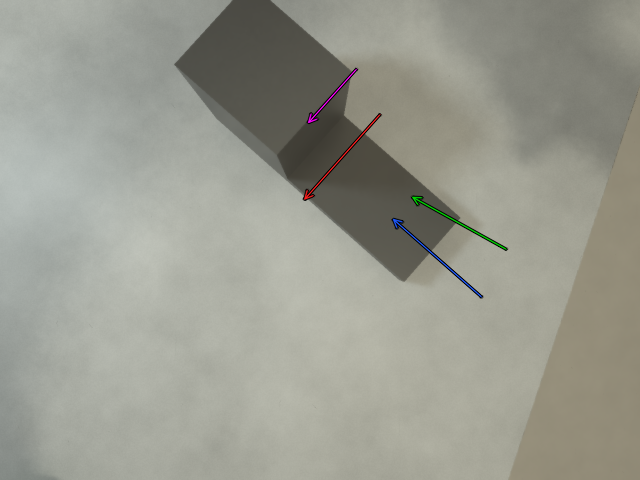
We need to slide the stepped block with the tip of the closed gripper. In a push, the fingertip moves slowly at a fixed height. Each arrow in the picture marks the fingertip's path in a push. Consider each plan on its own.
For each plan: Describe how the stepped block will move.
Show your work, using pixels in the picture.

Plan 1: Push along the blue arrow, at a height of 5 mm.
Center of mass: [298, 124]
Path: [481, 296] to [393, 219]
The line of the push goes through the center of mass.
That leaves almost no lever to turn it.
Answer: It slides along with almost no turn.

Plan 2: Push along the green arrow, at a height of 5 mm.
Center of mass: [298, 124]
Path: [506, 249] to [412, 197]
Looking along the push, its line passes 2 mm right of the center of mass.
That leaves almost no lever to turn it.
Answer: It slides along with almost no turn.
